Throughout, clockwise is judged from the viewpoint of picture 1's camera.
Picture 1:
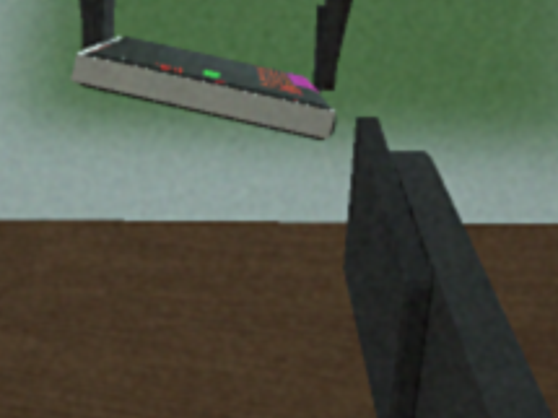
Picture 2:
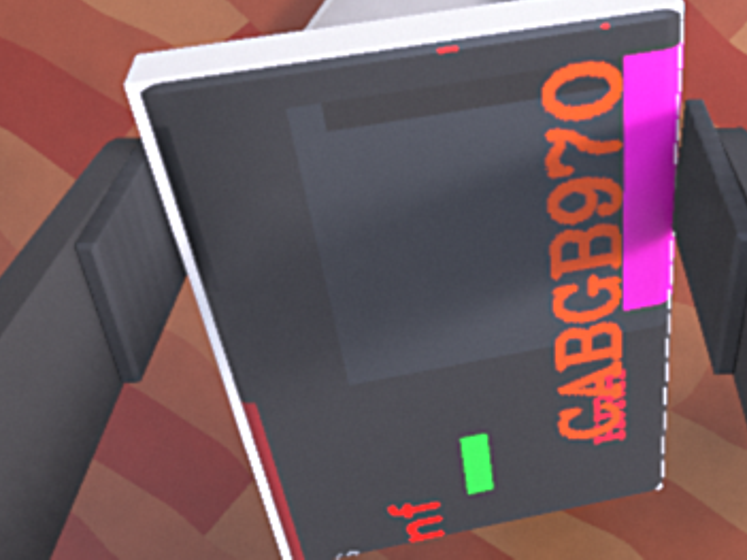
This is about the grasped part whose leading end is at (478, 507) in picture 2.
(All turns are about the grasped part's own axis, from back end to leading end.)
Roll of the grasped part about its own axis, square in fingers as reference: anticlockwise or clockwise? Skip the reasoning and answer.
clockwise
